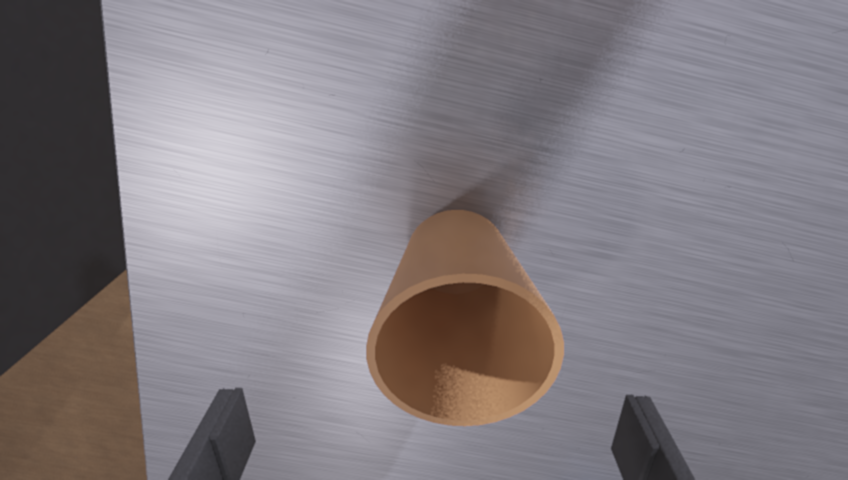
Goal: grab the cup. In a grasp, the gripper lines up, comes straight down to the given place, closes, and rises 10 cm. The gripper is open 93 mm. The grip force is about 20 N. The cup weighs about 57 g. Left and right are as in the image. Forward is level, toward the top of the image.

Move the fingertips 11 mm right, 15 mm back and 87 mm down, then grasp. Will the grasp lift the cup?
Yes

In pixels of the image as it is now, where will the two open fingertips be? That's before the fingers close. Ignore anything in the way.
(353, 280) and (565, 282)

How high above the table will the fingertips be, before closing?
47 mm
